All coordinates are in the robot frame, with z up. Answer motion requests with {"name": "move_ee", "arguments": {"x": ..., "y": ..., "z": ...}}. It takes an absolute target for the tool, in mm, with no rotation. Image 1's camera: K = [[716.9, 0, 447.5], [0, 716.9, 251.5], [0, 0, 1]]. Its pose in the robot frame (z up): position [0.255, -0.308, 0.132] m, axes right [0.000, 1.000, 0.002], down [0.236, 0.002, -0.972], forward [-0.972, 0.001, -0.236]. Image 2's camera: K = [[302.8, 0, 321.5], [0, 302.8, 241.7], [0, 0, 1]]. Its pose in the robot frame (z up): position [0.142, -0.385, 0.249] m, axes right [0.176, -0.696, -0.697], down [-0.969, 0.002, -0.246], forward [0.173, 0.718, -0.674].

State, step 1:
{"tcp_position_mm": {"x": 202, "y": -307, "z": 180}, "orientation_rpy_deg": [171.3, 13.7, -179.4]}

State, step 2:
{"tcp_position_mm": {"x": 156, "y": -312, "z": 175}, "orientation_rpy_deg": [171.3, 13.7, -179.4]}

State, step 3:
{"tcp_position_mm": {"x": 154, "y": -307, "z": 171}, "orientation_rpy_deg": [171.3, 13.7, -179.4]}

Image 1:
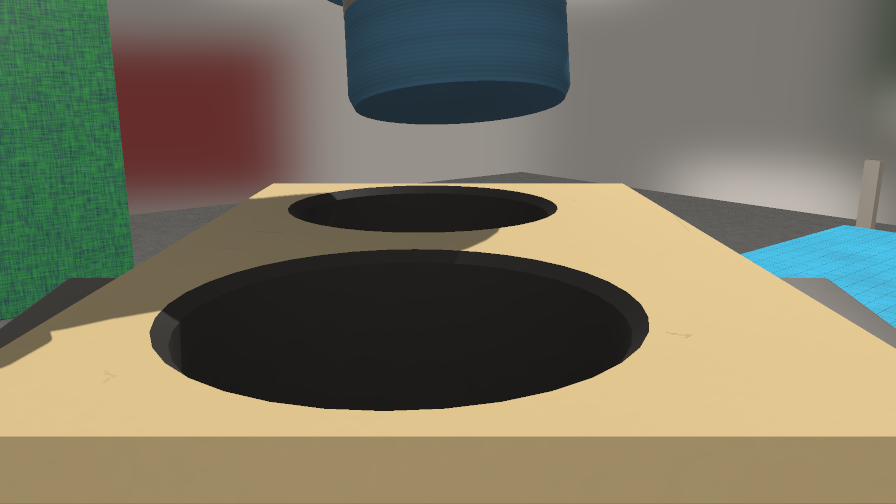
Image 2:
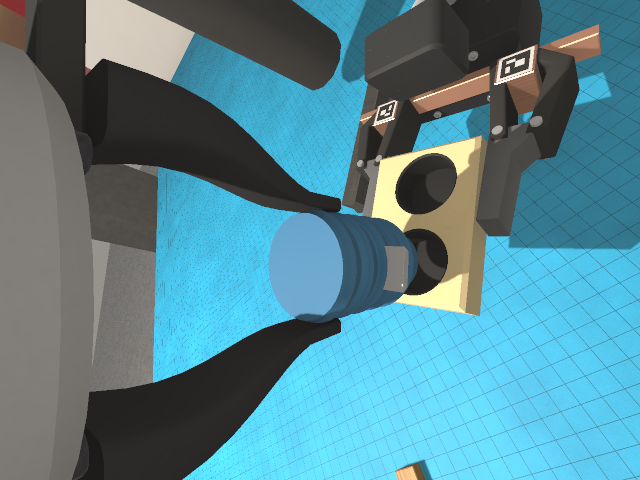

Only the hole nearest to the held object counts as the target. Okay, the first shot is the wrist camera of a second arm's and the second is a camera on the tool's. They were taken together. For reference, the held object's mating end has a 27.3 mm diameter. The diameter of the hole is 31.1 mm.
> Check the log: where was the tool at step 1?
{"x": 202, "y": -307, "z": 180}
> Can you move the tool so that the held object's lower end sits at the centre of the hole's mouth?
{"name": "move_ee", "arguments": {"x": 157, "y": -311, "z": 159}}
